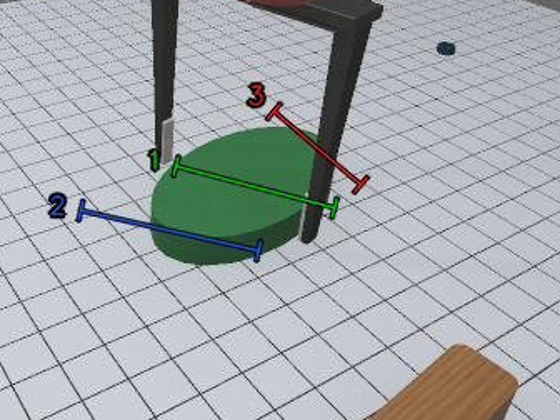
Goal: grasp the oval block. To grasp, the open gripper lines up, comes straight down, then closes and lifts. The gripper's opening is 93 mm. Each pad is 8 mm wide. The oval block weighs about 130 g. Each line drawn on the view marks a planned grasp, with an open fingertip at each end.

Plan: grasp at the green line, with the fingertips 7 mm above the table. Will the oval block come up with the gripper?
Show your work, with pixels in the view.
Open fingertips: [175, 166] and [334, 207]
Way in: clear.
The fingers overlap it by 11 mm from their tips.
Width at the pads: 79 mm
Once gripped, the pads press on it about 10° from head-on.
Weight: about 130 g
Center of mass: [246, 188], 7 mm horizontally from the middle of where it's gripped
The pads can hold that.
Answer: Yes
